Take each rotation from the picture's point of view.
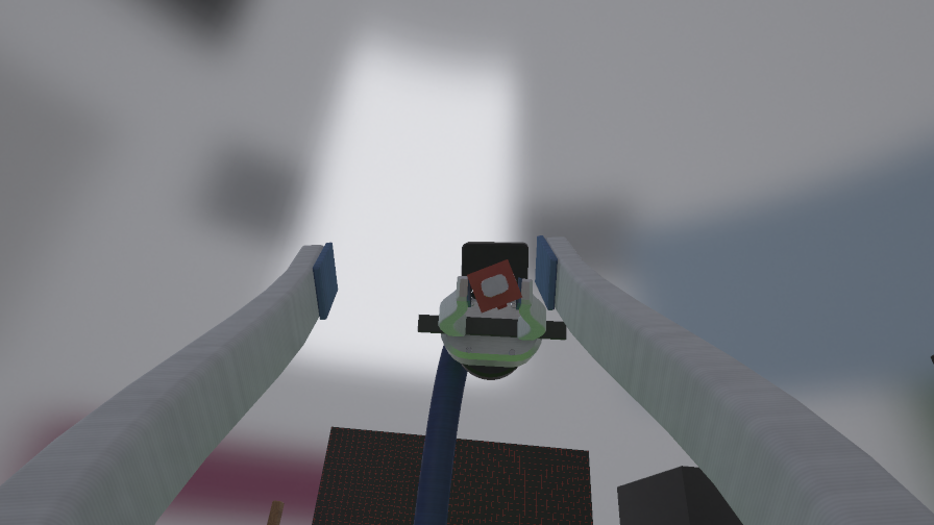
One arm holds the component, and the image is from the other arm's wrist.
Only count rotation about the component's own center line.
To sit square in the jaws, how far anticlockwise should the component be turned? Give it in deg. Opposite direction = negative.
-23.8
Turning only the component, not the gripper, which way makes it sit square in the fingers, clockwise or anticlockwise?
Clockwise
